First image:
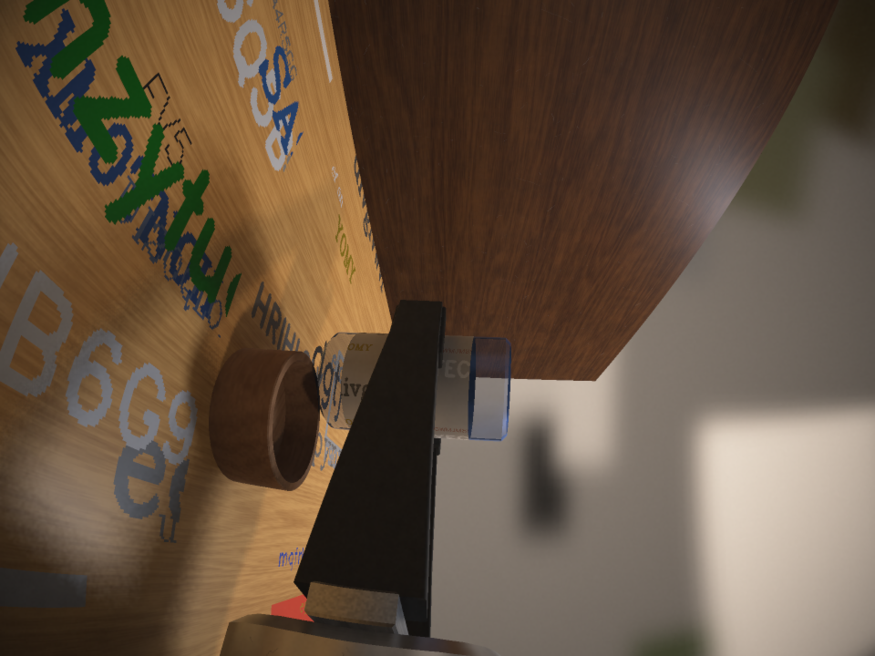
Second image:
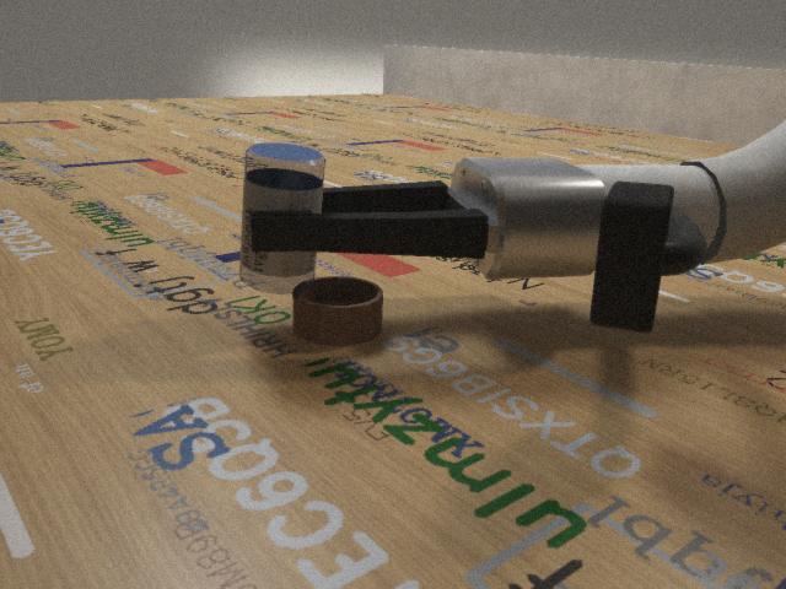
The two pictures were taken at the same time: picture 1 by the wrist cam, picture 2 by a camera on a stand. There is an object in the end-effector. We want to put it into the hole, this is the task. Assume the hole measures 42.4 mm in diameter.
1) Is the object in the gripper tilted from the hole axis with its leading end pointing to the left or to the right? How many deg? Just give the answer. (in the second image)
5° left
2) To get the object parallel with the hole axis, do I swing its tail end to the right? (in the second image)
No
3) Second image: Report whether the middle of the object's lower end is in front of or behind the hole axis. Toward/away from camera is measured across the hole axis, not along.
Behind
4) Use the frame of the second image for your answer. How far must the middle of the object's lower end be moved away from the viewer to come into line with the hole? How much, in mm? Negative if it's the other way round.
-6
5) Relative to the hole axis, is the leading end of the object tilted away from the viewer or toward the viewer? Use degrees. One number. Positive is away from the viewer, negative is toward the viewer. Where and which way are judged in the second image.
4
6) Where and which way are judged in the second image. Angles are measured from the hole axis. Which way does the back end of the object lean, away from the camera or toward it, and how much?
Toward the camera, 4 degrees.
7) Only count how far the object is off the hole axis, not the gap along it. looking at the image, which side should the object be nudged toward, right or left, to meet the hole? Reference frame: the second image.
right
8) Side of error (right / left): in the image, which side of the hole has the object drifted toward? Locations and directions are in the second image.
Left
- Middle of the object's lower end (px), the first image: x=335, y=380
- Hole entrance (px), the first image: x=298, y=421
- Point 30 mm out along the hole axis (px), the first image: x=384, y=429
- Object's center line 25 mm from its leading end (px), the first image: x=394, y=384
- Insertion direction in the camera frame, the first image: [-1.00, -0.04, 0.03]
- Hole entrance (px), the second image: x=338, y=290
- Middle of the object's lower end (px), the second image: x=276, y=280
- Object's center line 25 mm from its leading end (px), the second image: x=280, y=236
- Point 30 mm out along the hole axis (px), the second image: x=338, y=236
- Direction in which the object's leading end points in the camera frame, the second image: [-0.13, 0.91, 0.40]
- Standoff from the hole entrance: 4 mm
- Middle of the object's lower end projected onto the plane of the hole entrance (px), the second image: x=277, y=287
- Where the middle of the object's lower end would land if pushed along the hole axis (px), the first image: x=326, y=379
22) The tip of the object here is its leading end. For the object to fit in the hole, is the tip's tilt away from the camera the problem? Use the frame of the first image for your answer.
Yes
